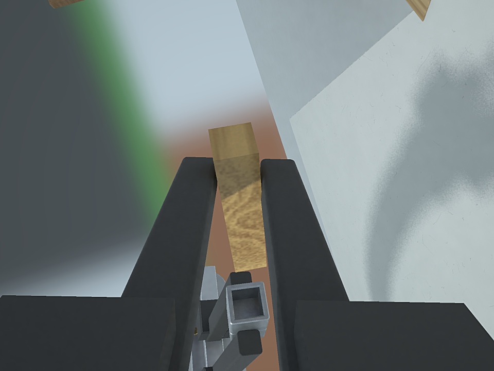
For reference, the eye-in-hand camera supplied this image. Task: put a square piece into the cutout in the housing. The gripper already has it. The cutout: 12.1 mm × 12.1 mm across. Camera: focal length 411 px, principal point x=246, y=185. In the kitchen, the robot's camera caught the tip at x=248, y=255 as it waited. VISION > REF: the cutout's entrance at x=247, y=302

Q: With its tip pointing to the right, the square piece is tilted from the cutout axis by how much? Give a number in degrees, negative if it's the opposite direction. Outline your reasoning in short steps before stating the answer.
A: Tip at x=248, y=255
50 mm back along its center line: x=235, y=162
If it were straight, that would be at x=254, y=178
The difference has a component of 20.8 px to the left
At about 3.85 px/mm, that's 20.8 / 3.85 = 5.4 mm
Its rear end leans asin(5.4 / 50) = 6° that way, so its tip points to the right
Final answer: 6

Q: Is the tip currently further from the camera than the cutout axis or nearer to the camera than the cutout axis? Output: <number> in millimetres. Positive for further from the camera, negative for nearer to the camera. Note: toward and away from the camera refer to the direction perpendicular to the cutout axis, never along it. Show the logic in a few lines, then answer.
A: Tip at x=248, y=255, cutout at x=247, y=302
Gap along the axis ≈ 34.1 mm
Pushed straight in, it lands at x=245, y=287
Its miss has a component of 14.7 px further from the camera
Scale that way ≈ 2.33 px/mm
Offset = 14.7 / 2.33 = 6.3 mm
Final answer: 6.3

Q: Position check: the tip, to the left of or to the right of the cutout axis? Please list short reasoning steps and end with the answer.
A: Tip at x=248, y=255, cutout at x=247, y=302
Gap along the axis ≈ 34.1 mm
Pushed straight in, it lands at x=245, y=287
Its miss has a component of 3.0 px to the left
Scale that way ≈ 2.36 px/mm
Offset = 3.0 / 2.36 = 1.3 mm
Final answer: left

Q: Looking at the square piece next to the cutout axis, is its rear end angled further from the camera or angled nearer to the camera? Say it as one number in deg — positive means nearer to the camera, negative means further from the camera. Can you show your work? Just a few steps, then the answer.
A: Tip at x=248, y=255
50 mm back along its center line: x=235, y=162
If it were straight, that would be at x=254, y=178
The difference has a component of 15.6 px further from the camera
At about 3.17 px/mm, that's 15.6 / 3.17 = 4.9 mm
Its rear end leans asin(4.9 / 50) = 6° that way, so its tip points nearer to the camera
Final answer: -6

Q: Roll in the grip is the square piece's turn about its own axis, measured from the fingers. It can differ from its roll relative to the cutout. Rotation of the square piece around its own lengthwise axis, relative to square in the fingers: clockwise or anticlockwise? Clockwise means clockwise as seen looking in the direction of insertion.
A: anticlockwise

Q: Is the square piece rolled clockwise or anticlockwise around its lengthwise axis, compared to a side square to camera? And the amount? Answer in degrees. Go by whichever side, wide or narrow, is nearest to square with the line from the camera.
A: anticlockwise, 3°
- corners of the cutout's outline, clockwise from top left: x=231, y=289, x=259, y=286, x=263, y=314, x=234, y=318
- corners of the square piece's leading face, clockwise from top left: x=230, y=245, x=260, y=239, x=266, y=266, x=235, y=272
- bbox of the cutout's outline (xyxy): [231, 286, 263, 318]
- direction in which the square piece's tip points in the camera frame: [0.07, 0.62, 0.78]
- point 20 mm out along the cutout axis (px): x=249, y=286
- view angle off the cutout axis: 17°
